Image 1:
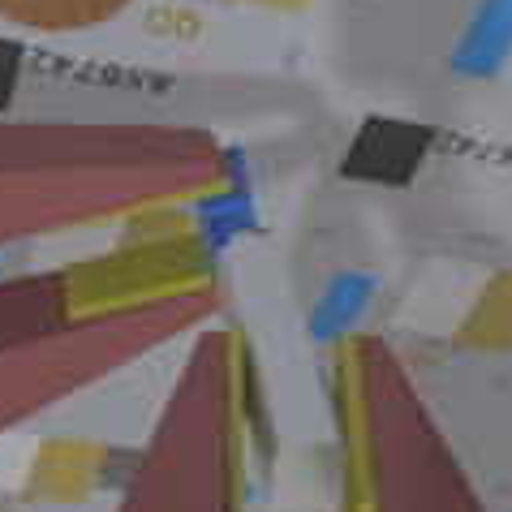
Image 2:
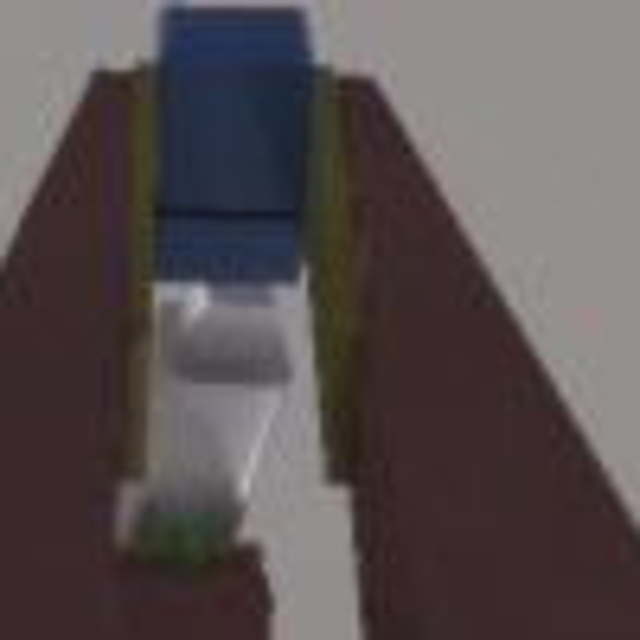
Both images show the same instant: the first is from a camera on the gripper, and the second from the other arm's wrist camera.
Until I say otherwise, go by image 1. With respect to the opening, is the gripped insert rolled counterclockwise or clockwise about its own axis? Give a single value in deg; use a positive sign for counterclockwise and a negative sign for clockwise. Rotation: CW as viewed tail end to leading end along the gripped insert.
-9

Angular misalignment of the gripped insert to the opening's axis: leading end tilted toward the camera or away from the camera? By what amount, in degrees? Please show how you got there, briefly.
If it were straight, the gripped insert would be seen about 28° from end-on
It's seen about 40° from end-on
Its tail end leans 40 - 28 = 12° away from the camera, so its leading end points toward the camera
=> toward, 12 degrees

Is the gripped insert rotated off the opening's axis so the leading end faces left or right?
left

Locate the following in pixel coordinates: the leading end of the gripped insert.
(240, 248)

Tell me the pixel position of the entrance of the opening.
(231, 243)

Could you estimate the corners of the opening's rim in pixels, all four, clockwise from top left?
(211, 218), (242, 213), (252, 268), (221, 274)

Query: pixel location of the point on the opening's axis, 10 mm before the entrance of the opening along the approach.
(236, 274)

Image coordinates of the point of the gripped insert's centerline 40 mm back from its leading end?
(299, 446)

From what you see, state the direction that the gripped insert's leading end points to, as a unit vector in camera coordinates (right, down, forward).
[-0.19, -0.41, 0.89]

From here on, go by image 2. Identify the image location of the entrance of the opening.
(224, 255)

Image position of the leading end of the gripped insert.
(240, 293)

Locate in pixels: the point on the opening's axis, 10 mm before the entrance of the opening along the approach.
(220, 347)

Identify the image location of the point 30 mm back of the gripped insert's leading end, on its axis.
(166, 525)

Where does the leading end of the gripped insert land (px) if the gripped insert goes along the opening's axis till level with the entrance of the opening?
(242, 246)

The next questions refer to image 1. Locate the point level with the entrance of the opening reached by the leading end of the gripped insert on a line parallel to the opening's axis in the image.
(238, 232)

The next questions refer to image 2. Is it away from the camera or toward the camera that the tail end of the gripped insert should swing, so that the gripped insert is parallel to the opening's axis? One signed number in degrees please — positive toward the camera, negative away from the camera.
4

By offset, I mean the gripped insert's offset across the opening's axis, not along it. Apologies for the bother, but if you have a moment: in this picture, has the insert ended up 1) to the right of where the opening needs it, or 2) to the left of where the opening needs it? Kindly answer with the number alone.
1

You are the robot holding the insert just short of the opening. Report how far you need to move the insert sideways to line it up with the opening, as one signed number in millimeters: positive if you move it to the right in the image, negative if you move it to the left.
-1.6 mm
